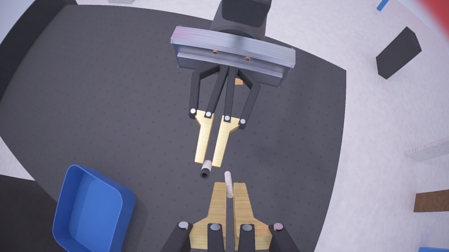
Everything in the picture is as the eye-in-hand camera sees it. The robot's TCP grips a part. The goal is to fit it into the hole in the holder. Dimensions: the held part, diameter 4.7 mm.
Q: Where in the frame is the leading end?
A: x=227, y=173
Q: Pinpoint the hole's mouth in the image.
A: x=204, y=175
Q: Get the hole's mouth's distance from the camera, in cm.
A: 16.3 cm
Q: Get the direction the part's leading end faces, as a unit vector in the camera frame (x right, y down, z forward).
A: [-0.05, -0.26, 0.96]
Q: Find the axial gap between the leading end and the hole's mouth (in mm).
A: 6.7
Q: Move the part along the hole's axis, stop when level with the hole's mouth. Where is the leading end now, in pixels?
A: x=227, y=169
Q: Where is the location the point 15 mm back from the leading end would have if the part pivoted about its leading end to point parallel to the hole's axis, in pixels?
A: x=226, y=183
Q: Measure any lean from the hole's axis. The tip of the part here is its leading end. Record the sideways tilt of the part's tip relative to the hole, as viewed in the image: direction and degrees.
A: Left, 5.5°
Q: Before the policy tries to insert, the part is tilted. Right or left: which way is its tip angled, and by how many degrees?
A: Left, 5.5 degrees
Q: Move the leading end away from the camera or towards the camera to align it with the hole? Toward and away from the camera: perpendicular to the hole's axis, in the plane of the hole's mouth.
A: Away
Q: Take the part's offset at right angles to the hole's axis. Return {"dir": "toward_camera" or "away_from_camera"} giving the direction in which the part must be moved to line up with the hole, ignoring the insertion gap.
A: {"dir": "away_from_camera"}
